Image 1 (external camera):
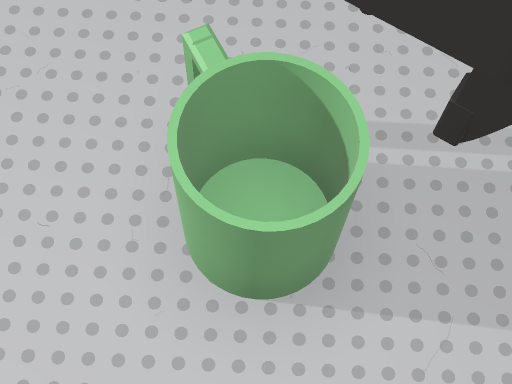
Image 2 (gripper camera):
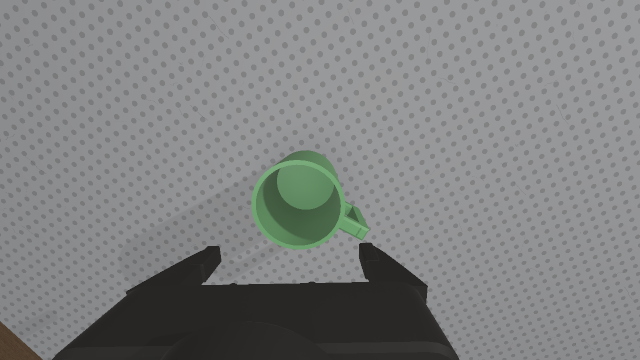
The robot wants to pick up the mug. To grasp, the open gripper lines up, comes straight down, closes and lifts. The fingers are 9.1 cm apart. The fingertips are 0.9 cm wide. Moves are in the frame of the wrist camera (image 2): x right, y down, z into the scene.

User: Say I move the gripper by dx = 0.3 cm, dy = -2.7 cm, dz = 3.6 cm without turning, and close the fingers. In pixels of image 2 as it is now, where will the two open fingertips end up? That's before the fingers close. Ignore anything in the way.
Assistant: [243, 206] and [354, 203]

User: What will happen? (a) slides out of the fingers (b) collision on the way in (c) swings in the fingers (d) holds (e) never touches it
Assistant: d
